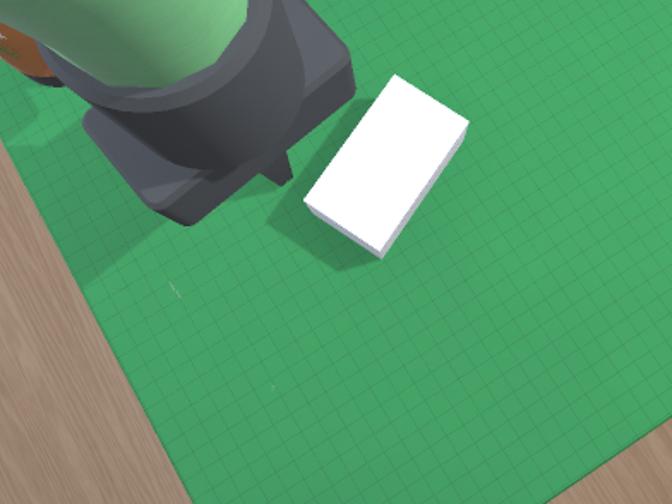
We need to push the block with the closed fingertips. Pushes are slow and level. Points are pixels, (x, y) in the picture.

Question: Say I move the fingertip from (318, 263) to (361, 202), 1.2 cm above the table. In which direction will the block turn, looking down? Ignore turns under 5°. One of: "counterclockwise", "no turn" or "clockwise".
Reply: no turn

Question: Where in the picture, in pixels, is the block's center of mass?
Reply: (388, 168)

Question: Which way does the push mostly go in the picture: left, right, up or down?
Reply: up
